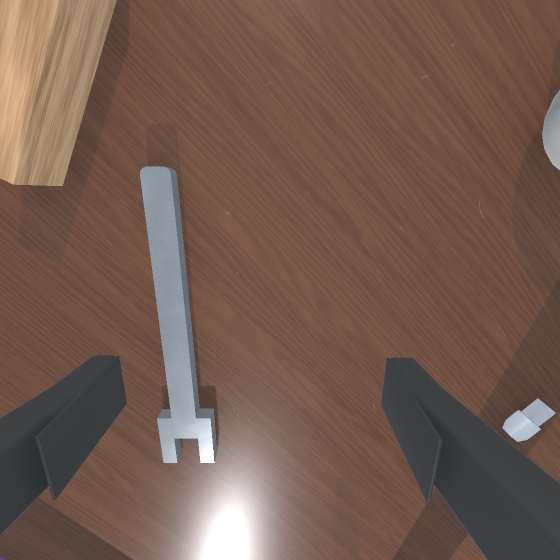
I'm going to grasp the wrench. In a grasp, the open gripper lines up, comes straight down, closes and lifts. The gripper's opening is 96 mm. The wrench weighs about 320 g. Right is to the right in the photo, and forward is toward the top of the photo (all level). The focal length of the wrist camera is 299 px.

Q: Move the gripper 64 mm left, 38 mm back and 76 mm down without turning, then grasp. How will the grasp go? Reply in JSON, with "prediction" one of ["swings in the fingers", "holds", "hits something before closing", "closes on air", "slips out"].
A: {"prediction": "closes on air"}

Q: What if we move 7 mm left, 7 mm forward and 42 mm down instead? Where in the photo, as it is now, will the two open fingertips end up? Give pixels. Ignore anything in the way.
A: (150, 316) and (344, 317)

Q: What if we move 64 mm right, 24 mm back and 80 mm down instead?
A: (290, 339) and (438, 340)

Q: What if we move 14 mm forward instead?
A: (117, 345) and (387, 347)

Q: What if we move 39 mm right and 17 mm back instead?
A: (232, 419) and (482, 421)

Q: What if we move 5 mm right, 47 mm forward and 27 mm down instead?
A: (151, 241) and (385, 242)

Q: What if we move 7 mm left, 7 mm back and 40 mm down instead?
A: (152, 343) and (343, 344)

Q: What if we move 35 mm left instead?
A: (29, 379) and (288, 381)
